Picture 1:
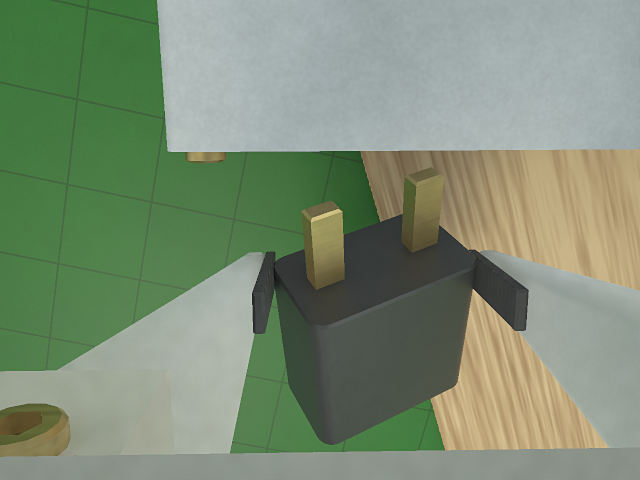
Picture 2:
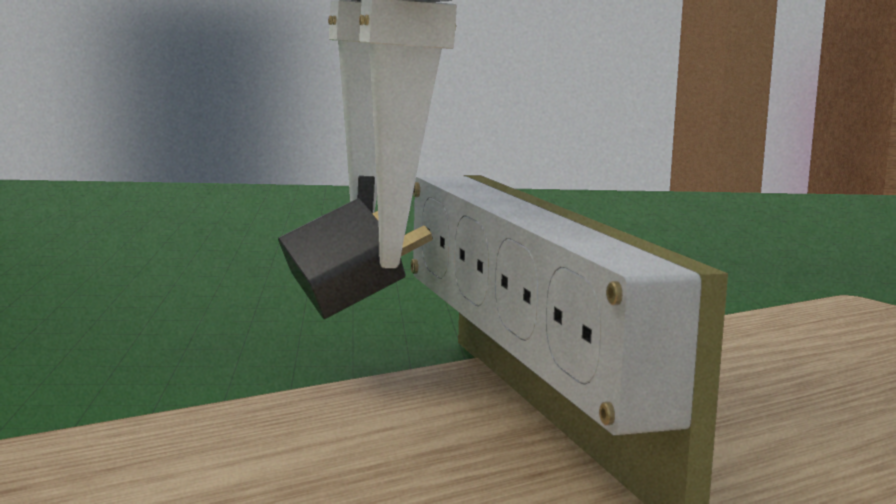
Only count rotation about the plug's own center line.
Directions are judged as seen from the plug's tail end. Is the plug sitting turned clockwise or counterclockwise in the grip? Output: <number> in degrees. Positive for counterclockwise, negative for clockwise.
-26
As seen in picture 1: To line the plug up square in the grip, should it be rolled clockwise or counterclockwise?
clockwise
